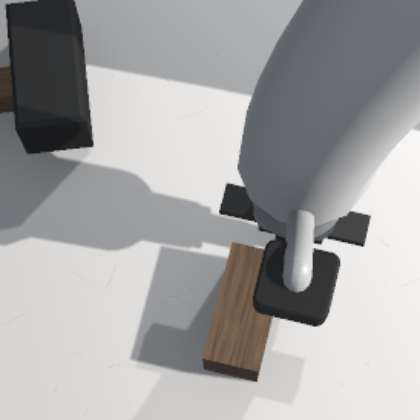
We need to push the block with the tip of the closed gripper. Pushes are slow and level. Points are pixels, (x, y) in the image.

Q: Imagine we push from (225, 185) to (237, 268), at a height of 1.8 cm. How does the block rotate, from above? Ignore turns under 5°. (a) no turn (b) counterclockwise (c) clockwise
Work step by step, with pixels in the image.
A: In the image, it goes mostly down.
The center of mass is at (244, 312).
The push's line passes through the center of mass.
Pushing down, through the center of mass, slides it with almost no turn.
Answer: a
